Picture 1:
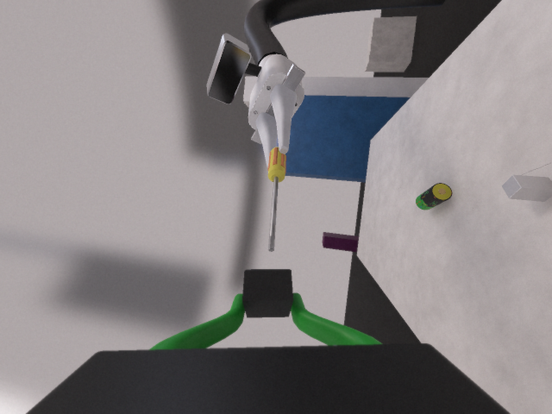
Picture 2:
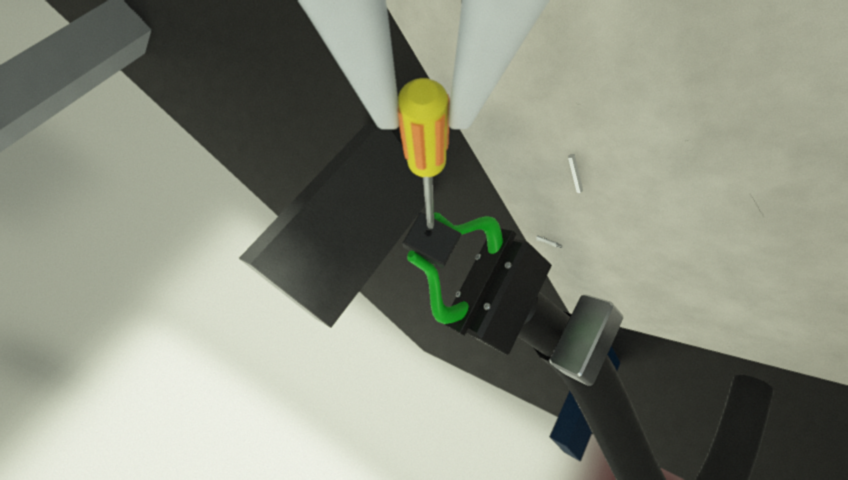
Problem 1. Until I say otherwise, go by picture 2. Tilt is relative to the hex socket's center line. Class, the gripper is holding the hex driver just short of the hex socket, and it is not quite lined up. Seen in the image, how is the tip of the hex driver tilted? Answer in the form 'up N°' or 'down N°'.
down 6°
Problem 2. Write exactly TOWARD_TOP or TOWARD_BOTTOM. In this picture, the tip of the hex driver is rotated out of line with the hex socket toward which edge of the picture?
TOWARD_BOTTOM
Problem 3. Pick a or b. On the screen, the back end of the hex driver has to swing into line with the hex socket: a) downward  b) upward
a
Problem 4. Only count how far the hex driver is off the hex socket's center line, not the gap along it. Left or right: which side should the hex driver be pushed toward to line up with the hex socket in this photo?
left
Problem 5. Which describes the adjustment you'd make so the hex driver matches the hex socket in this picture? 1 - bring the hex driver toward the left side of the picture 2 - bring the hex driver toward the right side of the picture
1
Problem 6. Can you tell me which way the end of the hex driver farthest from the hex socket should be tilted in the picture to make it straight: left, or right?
Right
